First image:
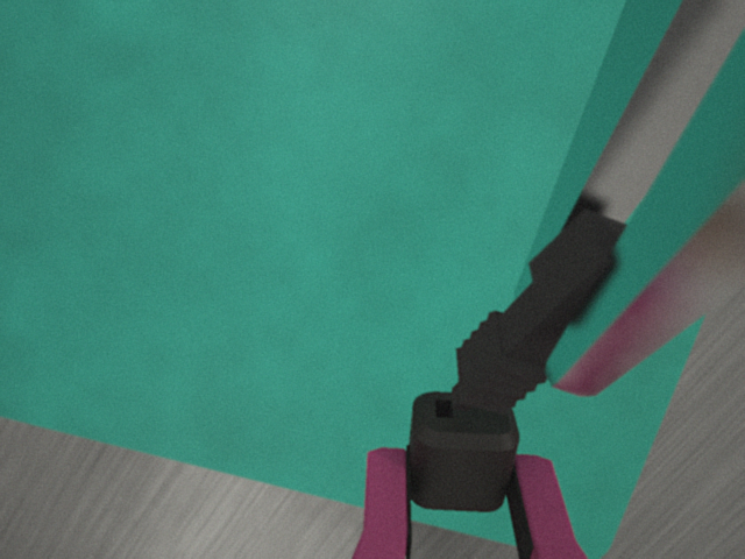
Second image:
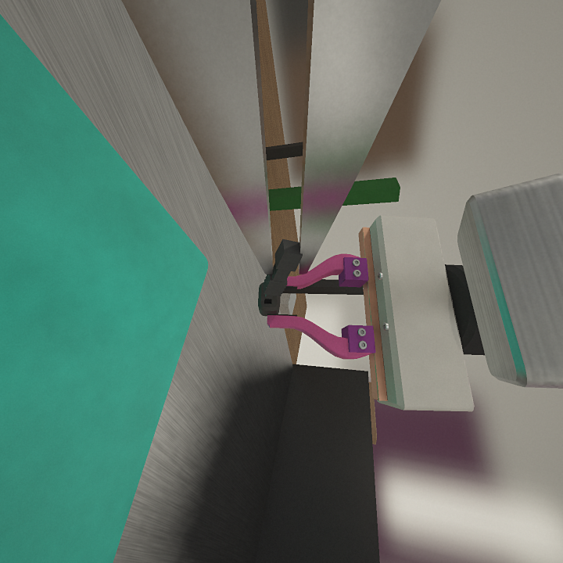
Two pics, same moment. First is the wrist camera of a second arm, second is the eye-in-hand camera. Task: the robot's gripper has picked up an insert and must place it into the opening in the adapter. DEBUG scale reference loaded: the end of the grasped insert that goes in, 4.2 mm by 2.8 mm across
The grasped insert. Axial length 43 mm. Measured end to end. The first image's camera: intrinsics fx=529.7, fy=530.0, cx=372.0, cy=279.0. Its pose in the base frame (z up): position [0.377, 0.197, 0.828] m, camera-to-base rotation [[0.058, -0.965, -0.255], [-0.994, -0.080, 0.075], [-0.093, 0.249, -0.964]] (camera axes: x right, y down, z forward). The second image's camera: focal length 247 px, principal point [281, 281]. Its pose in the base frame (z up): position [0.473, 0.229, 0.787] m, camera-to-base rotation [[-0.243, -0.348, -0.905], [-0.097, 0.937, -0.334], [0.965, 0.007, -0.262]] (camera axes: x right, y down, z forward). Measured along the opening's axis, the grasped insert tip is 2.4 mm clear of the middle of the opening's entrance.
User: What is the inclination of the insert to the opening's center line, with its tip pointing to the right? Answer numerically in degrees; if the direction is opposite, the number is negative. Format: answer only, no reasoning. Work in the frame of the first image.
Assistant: -23
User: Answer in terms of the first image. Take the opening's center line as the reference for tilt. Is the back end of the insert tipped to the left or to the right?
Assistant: right
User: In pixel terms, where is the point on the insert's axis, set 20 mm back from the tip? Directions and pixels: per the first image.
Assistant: [520, 342]
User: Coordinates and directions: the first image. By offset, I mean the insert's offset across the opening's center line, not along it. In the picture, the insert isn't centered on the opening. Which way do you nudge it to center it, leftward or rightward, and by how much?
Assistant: Leftward, 2.4 mm
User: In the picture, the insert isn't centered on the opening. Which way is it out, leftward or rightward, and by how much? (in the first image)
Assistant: Rightward, 2.4 mm
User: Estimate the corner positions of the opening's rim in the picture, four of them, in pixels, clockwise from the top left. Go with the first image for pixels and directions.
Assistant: [435, 399], [451, 400], [453, 417], [436, 416]
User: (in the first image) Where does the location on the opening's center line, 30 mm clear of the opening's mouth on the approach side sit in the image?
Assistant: [463, 267]
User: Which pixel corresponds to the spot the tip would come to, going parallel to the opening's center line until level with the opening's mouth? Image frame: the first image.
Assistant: [457, 409]
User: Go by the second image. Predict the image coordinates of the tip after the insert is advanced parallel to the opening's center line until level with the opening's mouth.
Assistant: [268, 297]
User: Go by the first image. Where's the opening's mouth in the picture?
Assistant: [444, 408]
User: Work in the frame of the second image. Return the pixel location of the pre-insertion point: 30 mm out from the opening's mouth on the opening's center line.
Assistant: [267, 286]
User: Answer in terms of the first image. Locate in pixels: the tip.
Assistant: [458, 400]
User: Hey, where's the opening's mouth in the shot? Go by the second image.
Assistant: [267, 301]
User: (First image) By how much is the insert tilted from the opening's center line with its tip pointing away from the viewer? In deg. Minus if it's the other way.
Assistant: +13
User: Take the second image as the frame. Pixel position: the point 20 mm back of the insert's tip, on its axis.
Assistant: [278, 276]
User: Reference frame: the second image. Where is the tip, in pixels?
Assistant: [268, 296]
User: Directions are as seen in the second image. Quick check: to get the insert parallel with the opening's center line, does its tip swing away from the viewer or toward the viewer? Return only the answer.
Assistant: Away
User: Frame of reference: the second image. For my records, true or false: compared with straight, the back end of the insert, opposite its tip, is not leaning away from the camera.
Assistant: False
